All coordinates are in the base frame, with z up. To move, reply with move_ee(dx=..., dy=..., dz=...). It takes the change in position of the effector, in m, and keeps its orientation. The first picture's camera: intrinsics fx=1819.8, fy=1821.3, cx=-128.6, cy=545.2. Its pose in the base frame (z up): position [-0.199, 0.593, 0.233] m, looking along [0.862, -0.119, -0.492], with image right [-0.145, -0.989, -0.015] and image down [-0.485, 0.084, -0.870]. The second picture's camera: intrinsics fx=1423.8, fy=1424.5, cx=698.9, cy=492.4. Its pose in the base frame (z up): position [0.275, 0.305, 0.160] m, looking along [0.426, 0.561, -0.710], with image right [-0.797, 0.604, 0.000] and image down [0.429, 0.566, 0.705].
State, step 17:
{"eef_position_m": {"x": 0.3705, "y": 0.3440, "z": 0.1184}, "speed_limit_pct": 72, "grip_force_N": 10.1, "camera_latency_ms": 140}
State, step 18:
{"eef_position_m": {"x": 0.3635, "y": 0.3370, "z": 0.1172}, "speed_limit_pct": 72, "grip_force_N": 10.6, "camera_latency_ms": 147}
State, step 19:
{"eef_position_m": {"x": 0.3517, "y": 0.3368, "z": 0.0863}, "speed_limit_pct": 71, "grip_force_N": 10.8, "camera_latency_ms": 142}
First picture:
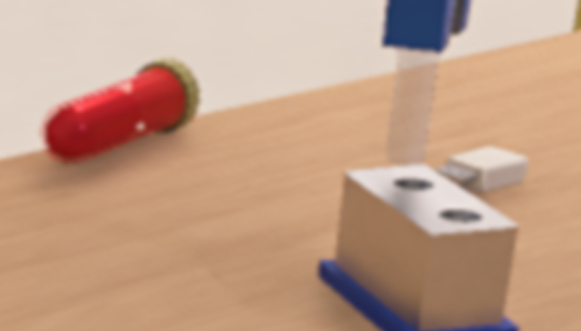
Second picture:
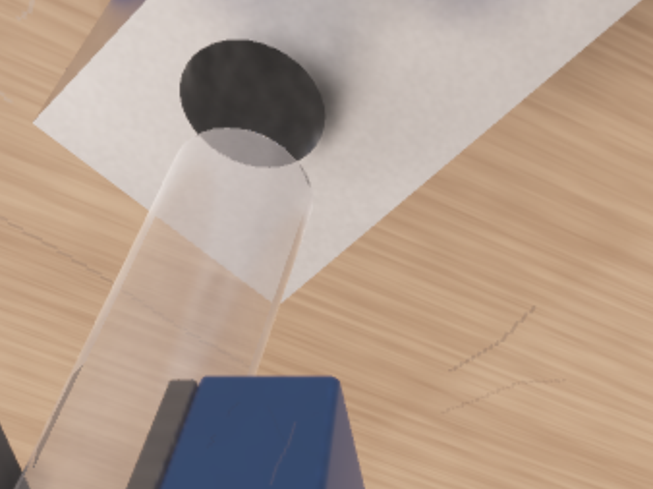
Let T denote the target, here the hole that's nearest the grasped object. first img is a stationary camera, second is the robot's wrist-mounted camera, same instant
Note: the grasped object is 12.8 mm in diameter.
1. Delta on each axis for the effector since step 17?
{"x": -0.0188, "y": -0.0072, "z": -0.0321}
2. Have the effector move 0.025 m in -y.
move_ee(dx=0.0000, dy=-0.0250, dz=0.0000)
